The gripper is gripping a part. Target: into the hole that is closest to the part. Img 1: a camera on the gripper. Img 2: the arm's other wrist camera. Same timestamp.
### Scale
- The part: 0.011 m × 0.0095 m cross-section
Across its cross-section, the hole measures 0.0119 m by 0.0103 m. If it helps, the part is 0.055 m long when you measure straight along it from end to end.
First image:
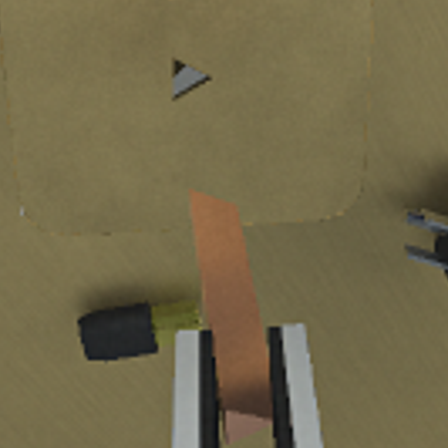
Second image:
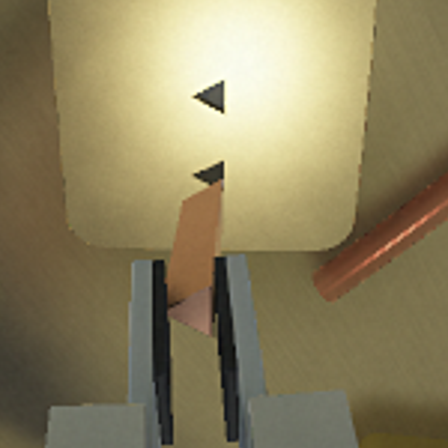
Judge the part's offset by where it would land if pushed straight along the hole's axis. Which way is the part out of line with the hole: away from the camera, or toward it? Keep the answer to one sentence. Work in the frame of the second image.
It is out of line toward the camera.
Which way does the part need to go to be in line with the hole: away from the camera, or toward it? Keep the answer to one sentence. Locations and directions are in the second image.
It needs to go away from the camera.
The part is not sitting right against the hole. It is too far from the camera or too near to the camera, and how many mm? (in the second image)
Too near to the camera, by 3.3 mm.
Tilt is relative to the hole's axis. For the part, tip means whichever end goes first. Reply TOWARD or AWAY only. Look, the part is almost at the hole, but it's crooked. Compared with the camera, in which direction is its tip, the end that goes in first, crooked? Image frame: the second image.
AWAY
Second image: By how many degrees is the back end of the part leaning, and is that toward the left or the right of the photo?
2°, toward the left.
